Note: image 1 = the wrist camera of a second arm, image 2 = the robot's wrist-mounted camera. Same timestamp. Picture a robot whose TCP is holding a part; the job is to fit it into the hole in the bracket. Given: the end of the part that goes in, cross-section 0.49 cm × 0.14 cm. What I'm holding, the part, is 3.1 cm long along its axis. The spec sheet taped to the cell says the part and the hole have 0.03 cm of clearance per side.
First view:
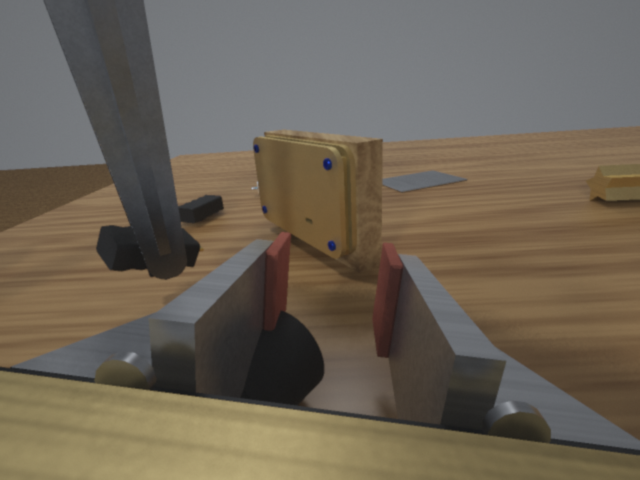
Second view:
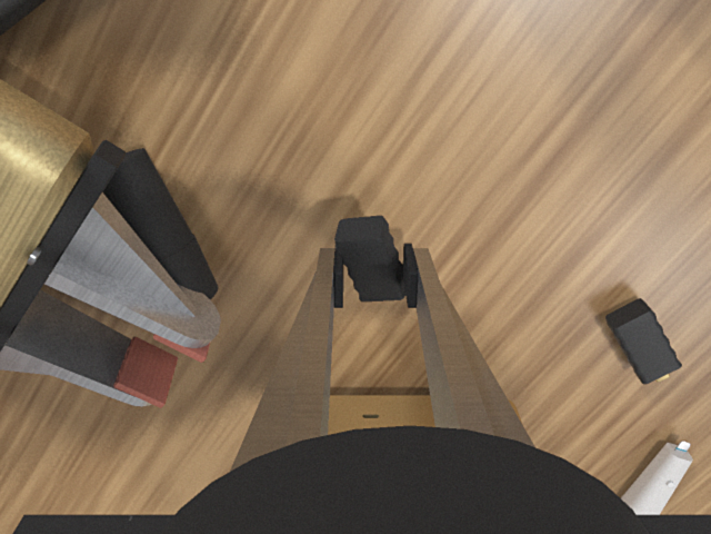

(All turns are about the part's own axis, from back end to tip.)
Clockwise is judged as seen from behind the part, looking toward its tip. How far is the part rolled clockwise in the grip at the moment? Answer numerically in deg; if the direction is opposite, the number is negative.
10

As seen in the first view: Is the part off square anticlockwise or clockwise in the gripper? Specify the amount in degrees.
10° clockwise

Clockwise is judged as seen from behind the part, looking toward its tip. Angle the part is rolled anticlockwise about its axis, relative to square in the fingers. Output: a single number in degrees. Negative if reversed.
-10
